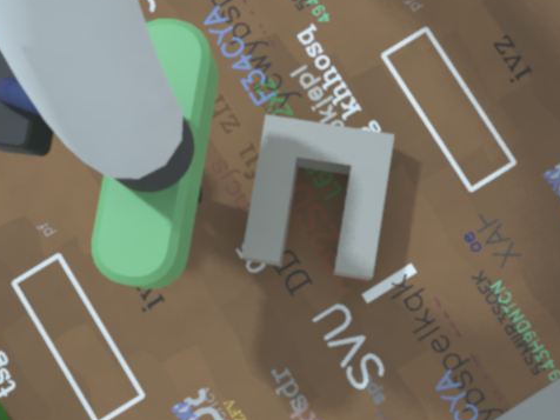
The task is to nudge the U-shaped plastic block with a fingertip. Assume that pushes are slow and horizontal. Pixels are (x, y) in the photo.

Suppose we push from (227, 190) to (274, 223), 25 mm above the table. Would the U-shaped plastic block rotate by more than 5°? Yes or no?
Yes

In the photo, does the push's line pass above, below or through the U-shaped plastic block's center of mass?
Below it
